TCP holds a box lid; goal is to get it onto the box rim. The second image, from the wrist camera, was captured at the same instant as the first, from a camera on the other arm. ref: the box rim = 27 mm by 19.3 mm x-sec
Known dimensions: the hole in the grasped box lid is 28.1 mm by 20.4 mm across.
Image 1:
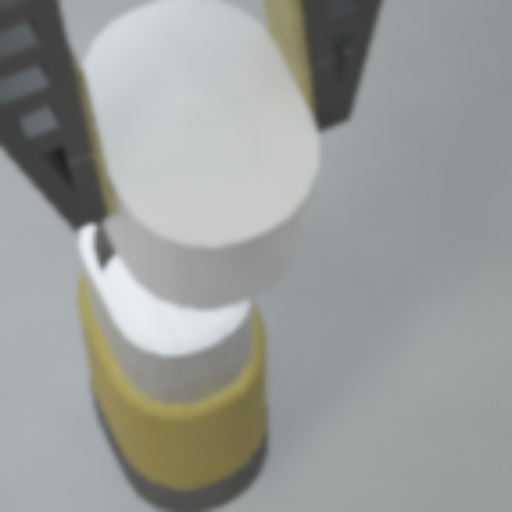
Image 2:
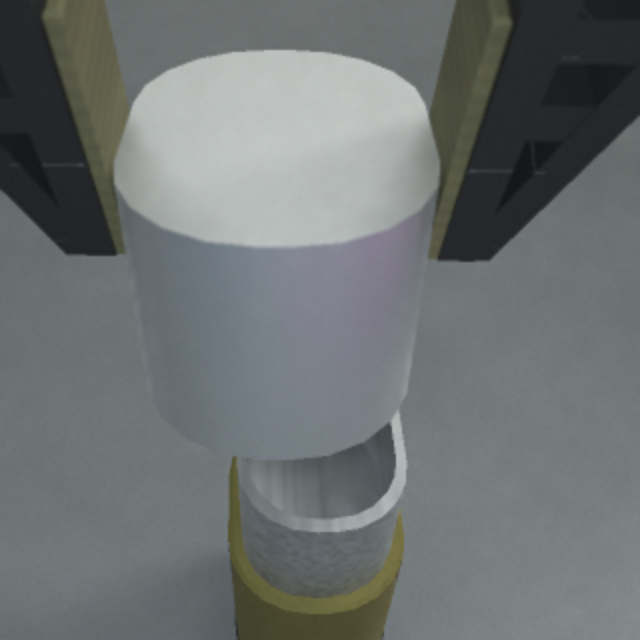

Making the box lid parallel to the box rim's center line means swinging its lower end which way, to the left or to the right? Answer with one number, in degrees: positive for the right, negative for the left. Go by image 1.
2
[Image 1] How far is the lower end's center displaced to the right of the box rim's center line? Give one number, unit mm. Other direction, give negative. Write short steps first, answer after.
Lower end at (194, 190), box rim at (166, 262)
Gap along the axis ≈ 16.3 mm
Pushed straight on, it lands at (198, 247)
Its miss has a component of 33.6 px to the right
Scale that way ≈ 7.38 px/mm
Offset = 33.6 / 7.38 = 4.6 mm
=> 4.6
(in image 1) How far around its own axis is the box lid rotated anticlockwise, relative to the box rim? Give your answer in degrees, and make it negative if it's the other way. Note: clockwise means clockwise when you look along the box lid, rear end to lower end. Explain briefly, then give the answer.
Across its lower end, its midline runs from (104, 226) to (283, 154)
Matched to the box rim, that would run from (106, 230) to (281, 151)
So it's rolled about 2° clockwise
=> -2
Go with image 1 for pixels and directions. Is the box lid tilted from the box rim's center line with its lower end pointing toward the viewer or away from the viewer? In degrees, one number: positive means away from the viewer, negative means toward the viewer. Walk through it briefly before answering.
Lower end at (194, 190)
20 mm back along its center line: (198, 126)
If it were straight, that would be at (189, 111)
The difference has a component of 14.8 px toward the viewer
At about 7.12 px/mm, that's 14.8 / 7.12 = 2.1 mm
Its rear end leans asin(2.1 / 20) = 6° that way, so its lower end points away from the viewer
=> 6
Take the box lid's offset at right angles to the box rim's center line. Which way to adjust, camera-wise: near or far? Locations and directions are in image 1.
Near.
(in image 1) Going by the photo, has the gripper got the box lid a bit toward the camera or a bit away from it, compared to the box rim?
A bit away from the camera, 1.7 mm.
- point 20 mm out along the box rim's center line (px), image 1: (159, 191)
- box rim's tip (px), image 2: (319, 428)
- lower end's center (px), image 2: (278, 336)
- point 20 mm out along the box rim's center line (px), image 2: (328, 310)
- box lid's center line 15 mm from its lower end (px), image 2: (278, 209)
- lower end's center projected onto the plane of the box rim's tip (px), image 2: (278, 428)
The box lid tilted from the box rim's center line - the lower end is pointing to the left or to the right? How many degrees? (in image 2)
1° right
